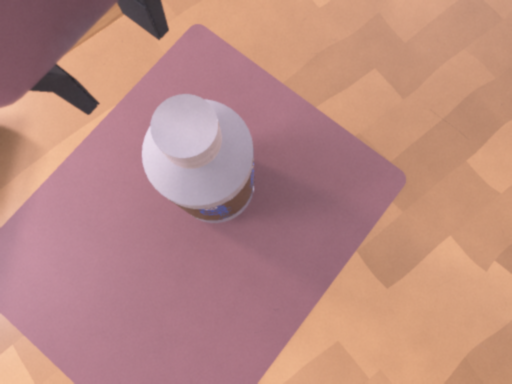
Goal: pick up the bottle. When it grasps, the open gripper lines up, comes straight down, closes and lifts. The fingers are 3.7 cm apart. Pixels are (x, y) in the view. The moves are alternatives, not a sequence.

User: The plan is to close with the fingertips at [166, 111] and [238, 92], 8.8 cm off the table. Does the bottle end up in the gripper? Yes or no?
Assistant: No

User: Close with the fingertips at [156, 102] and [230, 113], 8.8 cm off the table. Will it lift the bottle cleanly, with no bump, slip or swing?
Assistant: No

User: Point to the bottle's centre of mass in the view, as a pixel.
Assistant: [206, 167]
